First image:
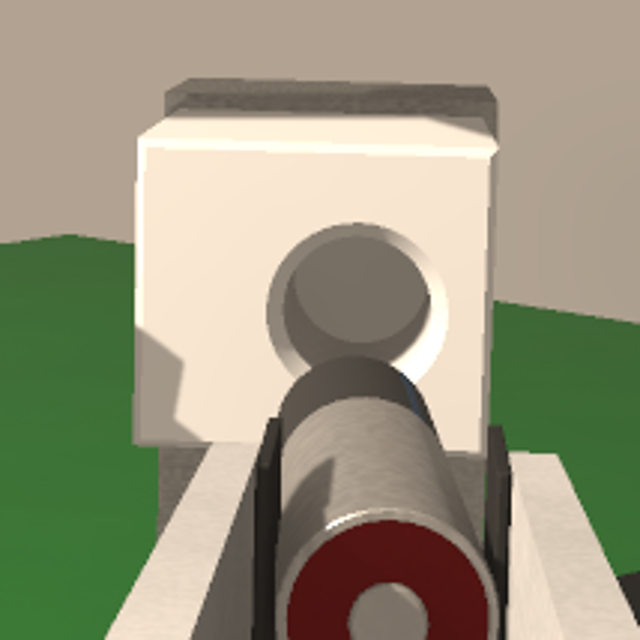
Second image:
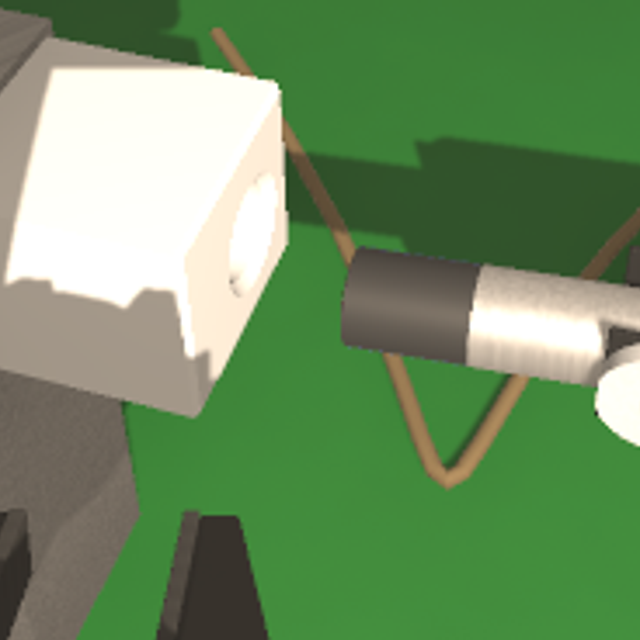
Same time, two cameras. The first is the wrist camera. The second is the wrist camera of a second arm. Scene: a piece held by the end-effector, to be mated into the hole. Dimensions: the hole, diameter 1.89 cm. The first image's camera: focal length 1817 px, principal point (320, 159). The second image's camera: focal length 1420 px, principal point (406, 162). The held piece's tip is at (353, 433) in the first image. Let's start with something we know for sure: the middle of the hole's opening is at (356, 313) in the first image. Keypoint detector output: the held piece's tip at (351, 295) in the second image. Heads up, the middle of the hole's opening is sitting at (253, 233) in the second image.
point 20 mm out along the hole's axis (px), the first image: (352, 347)
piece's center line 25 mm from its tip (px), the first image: (363, 489)
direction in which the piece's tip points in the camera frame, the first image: [-0.02, -0.08, 1.00]
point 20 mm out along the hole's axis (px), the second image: (360, 258)
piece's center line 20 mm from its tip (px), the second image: (461, 312)
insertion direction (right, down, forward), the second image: [-0.96, -0.20, 0.20]
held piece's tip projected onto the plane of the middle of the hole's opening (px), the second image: (256, 273)
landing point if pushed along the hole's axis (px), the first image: (357, 395)

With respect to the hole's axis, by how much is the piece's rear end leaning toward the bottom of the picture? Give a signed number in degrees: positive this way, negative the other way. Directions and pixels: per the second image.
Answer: -4

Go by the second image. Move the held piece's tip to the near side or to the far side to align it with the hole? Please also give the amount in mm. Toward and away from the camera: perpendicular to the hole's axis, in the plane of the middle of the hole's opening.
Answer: 8.0 mm to the near side

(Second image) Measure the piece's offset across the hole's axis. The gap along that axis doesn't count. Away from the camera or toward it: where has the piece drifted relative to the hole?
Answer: Away from it

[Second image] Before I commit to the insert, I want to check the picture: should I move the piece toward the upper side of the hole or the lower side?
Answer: Move it toward the upper side in the picture.

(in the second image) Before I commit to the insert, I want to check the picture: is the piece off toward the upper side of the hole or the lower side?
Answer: It's off toward the lower side in the picture.
